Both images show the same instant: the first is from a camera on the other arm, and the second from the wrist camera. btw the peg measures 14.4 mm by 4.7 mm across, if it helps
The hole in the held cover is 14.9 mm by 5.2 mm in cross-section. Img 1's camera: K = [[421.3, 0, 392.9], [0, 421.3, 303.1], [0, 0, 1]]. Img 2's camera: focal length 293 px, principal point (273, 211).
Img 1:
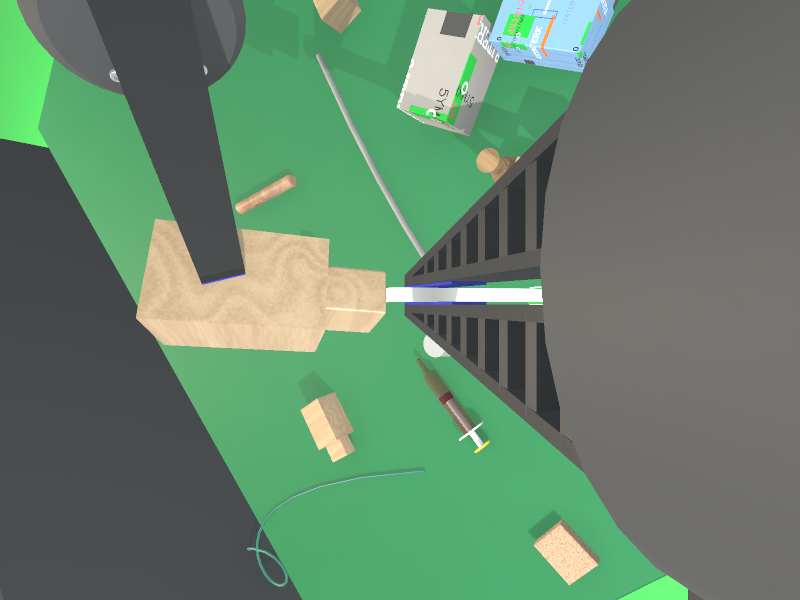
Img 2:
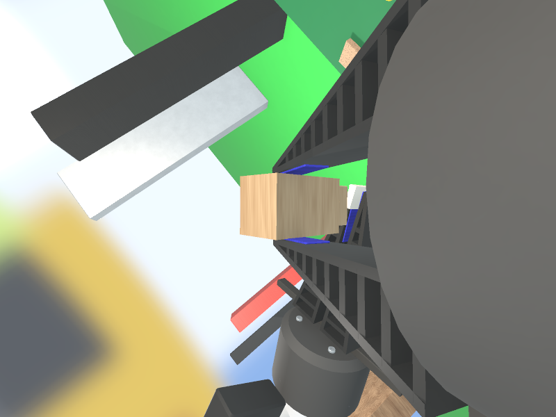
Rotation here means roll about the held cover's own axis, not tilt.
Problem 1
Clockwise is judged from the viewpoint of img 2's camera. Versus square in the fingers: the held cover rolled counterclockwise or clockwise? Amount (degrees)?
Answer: 2 degrees clockwise

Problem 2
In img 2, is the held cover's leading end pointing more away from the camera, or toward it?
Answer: away

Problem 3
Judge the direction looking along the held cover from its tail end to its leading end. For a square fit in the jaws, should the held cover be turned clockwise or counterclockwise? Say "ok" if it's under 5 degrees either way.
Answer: ok
